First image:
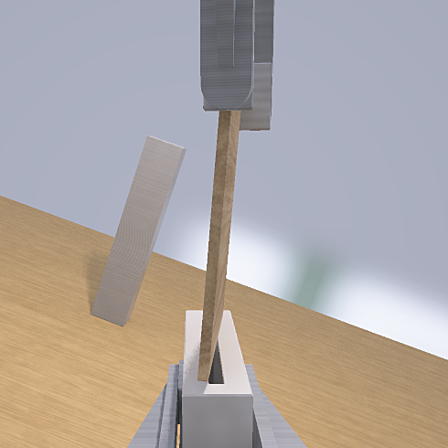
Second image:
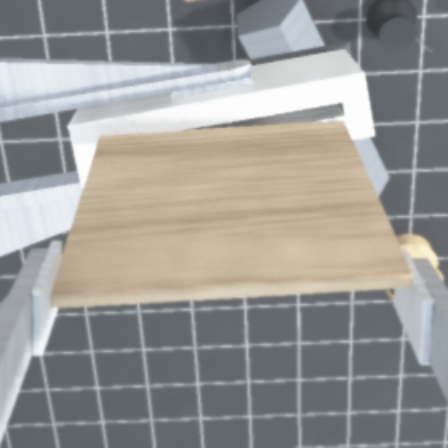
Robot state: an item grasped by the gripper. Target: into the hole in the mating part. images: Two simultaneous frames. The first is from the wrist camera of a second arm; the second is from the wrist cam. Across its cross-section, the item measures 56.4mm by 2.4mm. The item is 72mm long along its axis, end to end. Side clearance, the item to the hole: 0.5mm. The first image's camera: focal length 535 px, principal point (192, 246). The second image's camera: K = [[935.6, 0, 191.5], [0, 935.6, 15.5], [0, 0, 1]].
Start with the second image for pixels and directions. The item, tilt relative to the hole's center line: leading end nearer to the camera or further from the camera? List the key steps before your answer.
If it were straight, the item would be seen about 16° from end-on
It's seen about 20° from end-on
Its back end leans 20 - 16 = 4° further from the camera, so its leading end points nearer to the camera
Answer: nearer
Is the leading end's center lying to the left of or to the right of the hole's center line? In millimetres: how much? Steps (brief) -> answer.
Leading end at (221, 132), hole at (221, 131)
Gap along the axis ≈ 0.3 mm
Pushed straight in, it lands at (221, 132)
Its miss has a component of 0.4 px to the right
Scale that way ≈ 4.34 px/mm
Offset = 0.4 / 4.34 = 0.1 mm
Answer: right, 0.1 mm
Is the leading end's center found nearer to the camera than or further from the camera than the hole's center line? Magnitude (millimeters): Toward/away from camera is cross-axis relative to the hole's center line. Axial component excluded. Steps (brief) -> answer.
The second image: leading end at (221, 132), hole at (221, 131)
The first image: leading end at (212, 341), hole at (211, 342)
Let g be the gap along the axis, d the offset away from the second image's camera, and s the offset to the right in the second image
s ≈ 0.1 mm
In the second image it looks 0.3 mm out along the axis: 0.27 g + 0.96 d = 0.3
In the first image it looks 0.3 mm out along the axis: 0.95 g - 0.02 d + 0.32 s = 0.3
Solving: g = 0.3 mm, d = 0.2 mm
Answer: further, 0.2 mm
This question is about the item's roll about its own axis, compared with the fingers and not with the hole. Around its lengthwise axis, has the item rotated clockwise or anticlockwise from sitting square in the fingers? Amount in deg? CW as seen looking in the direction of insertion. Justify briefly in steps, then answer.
Across its leading end, its midline runs from (99, 140) to (344, 125)
Square in the fingers, that would run from (99, 130) to (344, 135)
So it's rolled about 5° anticlockwise
Answer: anticlockwise, 5°
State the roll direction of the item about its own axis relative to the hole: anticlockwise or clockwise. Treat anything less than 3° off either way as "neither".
clockwise
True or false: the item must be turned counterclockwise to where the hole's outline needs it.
True
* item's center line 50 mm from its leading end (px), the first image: (228, 158)
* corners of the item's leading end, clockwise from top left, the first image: (215, 313), (223, 314), (208, 382), (197, 380)
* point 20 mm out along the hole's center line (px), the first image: (212, 271)
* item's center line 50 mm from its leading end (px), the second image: (227, 229)
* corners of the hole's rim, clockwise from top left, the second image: (97, 146), (342, 102), (345, 116), (100, 160)
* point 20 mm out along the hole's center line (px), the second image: (222, 157)
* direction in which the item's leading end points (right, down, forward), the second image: [0.01, -0.22, 0.97]
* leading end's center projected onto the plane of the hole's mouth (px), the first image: (212, 342)
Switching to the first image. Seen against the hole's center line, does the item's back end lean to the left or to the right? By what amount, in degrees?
right, 4°
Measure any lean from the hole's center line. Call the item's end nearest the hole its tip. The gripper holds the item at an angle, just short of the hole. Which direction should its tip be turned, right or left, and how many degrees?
Right, 4 degrees
